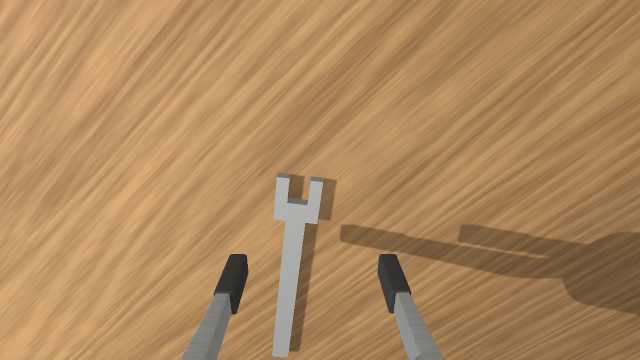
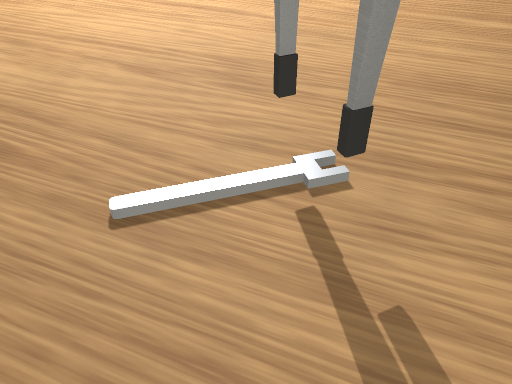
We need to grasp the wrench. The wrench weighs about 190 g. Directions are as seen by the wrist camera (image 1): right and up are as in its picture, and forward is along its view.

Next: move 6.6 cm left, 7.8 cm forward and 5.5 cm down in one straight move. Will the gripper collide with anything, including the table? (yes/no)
yes

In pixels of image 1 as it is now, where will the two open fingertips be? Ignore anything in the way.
(190, 304) and (281, 303)

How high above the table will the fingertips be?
0.3 cm

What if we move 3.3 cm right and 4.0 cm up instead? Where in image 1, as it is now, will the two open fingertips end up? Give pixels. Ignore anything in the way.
(305, 193) and (434, 194)

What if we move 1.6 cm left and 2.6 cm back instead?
(203, 278) and (356, 278)

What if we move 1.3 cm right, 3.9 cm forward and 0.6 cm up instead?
(279, 240) and (385, 240)

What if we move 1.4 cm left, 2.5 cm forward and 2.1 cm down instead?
(235, 285) and (349, 285)

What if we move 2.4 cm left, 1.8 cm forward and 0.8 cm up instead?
(217, 243) and (335, 243)

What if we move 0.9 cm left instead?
(231, 264) and (362, 263)

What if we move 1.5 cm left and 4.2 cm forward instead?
(240, 247) and (345, 247)

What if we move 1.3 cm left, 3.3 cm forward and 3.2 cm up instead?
(240, 204) and (350, 204)
